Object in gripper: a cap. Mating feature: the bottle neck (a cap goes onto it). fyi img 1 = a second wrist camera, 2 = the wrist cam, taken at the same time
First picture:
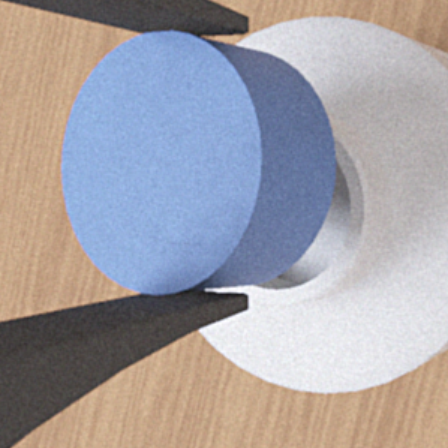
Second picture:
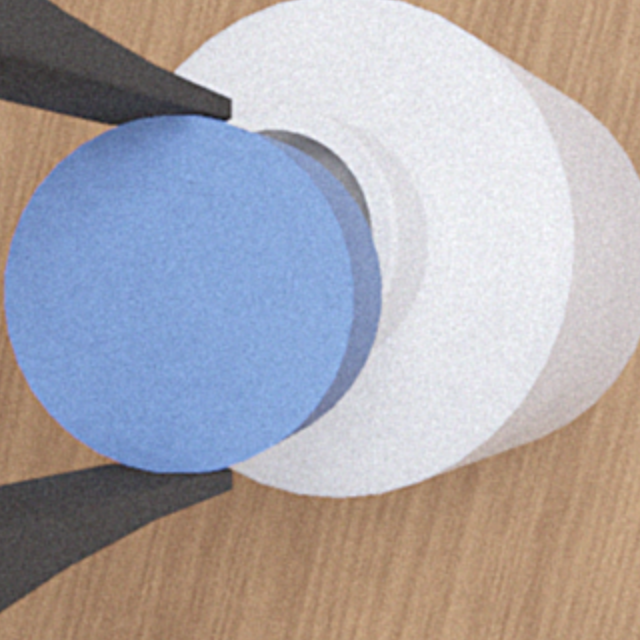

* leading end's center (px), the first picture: (237, 167)
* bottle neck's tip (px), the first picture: (273, 207)
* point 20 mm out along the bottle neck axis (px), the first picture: (214, 212)
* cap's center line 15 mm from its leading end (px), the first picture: (170, 163)
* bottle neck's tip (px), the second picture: (270, 239)
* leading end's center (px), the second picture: (225, 291)
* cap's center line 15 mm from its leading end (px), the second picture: (185, 294)
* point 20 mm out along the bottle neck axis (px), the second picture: (190, 230)
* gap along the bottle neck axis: 12.2 mm
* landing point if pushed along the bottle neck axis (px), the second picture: (271, 292)
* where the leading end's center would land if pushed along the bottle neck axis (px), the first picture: (272, 168)
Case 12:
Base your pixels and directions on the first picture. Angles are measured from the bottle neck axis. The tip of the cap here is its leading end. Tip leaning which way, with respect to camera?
Toward the camera.
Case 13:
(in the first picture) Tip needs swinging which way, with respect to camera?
Away from the camera.
